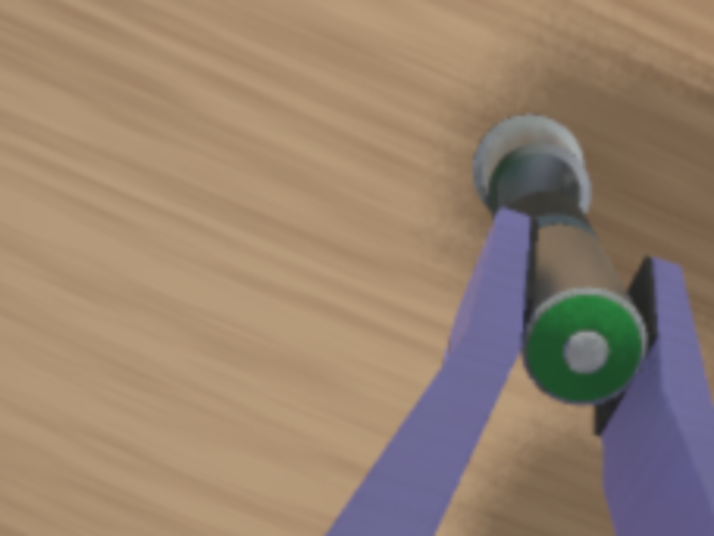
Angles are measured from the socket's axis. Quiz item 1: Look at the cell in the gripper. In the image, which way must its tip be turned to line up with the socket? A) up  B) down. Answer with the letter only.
B
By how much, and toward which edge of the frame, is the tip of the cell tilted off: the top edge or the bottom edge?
2° toward the top edge
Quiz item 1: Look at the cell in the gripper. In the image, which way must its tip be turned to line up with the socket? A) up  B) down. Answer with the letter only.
B
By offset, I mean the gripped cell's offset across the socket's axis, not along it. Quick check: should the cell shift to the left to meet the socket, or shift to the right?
It should shift to the right.
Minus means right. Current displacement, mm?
1 mm
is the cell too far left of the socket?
yes
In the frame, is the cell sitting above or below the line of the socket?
Below
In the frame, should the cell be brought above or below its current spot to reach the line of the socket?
Above
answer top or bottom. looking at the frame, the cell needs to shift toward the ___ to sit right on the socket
top
